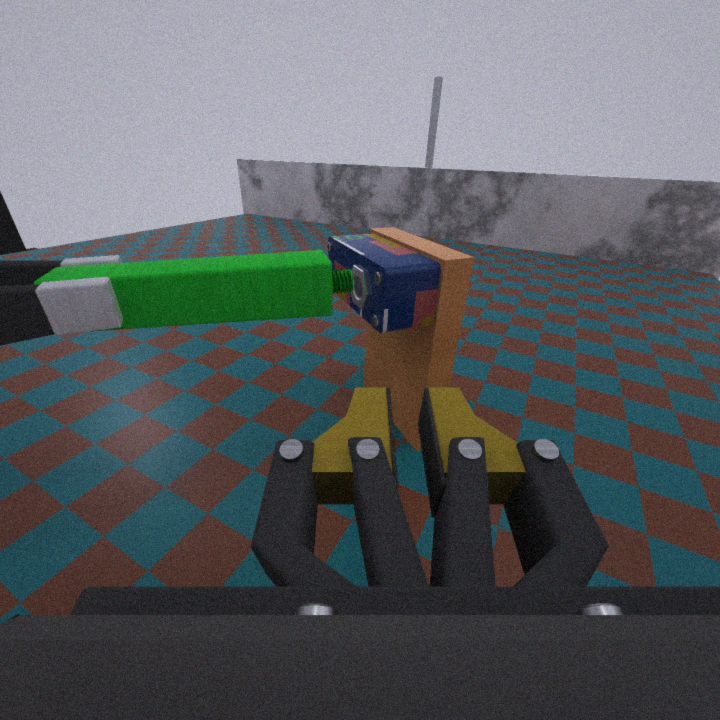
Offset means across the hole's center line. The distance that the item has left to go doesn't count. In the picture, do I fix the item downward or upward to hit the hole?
Fix it downward in the picture.
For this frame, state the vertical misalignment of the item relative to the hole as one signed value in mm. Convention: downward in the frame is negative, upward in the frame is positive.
+3 mm
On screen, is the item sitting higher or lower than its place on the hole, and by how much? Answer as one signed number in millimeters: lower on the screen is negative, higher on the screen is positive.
+3 mm
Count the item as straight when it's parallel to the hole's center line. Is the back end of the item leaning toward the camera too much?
No
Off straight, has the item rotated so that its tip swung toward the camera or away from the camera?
Toward the camera
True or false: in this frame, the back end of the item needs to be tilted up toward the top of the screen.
False
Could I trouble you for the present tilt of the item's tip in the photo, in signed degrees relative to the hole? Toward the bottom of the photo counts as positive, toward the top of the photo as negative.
+3°
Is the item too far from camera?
No
